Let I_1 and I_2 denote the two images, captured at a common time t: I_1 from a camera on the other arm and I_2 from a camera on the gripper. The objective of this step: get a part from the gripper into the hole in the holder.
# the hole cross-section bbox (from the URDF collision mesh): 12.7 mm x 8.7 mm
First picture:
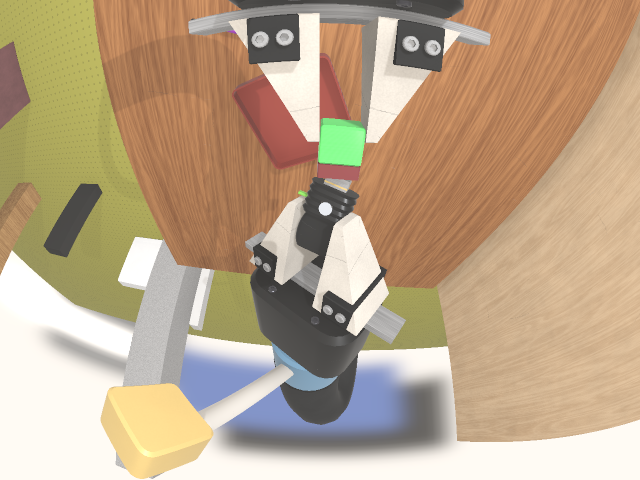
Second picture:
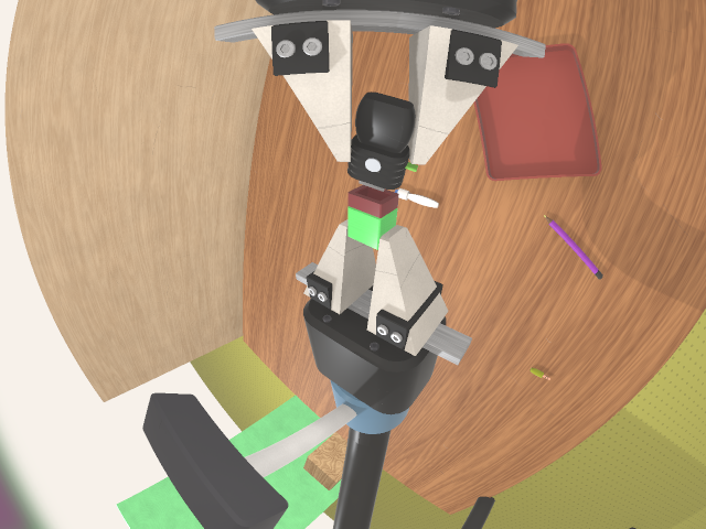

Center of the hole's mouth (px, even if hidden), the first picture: (337, 172)
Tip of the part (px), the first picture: (340, 176)
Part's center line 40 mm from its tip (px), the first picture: (312, 245)
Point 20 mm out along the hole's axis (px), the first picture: (332, 207)
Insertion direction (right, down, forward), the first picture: [0.07, -0.76, -0.64]
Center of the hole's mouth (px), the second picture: (373, 193)
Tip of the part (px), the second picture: (373, 182)
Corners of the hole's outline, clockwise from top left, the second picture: (356, 192), (367, 186), (390, 194), (379, 200)
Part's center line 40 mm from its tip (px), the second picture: (388, 103)
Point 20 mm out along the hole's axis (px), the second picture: (375, 150)
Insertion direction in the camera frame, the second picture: [-0.01, 0.78, 0.63]
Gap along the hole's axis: 3.6 mm
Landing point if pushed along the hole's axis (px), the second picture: (373, 189)
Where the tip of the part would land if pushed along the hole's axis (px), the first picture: (341, 170)
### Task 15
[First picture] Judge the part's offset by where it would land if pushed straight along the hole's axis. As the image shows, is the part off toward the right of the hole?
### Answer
Yes
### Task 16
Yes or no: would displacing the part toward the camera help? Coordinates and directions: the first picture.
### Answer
Yes
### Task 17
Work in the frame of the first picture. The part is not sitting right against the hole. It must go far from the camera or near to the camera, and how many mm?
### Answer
Near to the camera, by 3.1 mm.
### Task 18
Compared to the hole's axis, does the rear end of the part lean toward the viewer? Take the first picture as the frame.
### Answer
Yes
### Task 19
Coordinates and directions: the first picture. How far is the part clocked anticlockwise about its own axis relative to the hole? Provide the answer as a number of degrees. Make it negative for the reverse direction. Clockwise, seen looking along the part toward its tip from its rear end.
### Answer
18.2
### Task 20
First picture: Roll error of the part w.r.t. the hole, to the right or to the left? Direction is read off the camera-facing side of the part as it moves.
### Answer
Left
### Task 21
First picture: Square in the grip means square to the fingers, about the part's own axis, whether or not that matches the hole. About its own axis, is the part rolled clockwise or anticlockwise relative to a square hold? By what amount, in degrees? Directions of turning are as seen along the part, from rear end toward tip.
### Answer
Clockwise, 20.7°
